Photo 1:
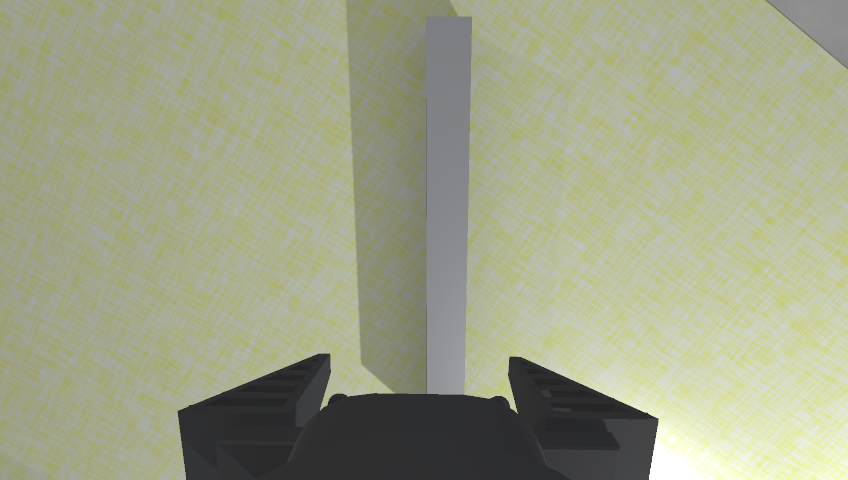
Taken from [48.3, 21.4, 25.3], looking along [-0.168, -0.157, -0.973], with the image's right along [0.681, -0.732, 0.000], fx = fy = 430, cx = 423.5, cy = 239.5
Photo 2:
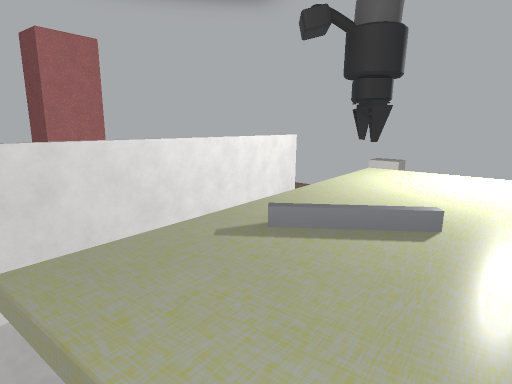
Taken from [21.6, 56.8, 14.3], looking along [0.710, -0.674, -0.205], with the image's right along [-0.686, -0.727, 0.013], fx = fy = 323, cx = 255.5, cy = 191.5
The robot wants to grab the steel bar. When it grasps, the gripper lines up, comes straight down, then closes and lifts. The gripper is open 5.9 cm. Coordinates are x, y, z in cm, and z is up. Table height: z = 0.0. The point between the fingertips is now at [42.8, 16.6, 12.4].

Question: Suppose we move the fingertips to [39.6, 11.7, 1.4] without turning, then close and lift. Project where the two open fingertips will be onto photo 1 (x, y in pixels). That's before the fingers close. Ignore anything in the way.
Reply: [395, 356] and [492, 357]

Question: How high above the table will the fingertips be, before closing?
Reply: 1.4 cm

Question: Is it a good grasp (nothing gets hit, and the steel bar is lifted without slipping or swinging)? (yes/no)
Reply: no

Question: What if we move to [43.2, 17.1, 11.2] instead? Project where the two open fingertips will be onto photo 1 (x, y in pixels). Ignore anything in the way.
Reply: [333, 330] and [500, 333]

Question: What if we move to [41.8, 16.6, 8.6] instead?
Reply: [334, 333] and [474, 335]

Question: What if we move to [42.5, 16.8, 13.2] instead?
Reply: [313, 379] and [502, 382]
